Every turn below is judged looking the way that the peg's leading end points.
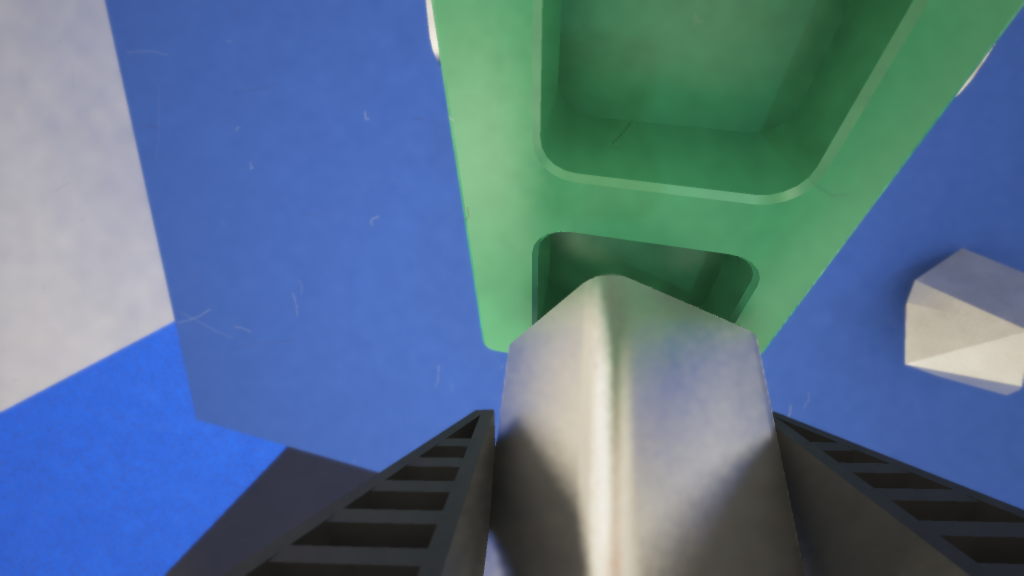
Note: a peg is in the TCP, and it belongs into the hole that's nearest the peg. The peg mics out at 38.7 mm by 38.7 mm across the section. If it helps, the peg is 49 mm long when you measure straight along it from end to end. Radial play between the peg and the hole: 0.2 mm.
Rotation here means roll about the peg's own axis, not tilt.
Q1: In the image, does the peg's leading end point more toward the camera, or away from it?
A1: Away
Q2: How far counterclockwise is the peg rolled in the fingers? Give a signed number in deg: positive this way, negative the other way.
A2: -31
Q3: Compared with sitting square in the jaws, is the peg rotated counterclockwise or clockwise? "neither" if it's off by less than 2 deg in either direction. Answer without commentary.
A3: Clockwise
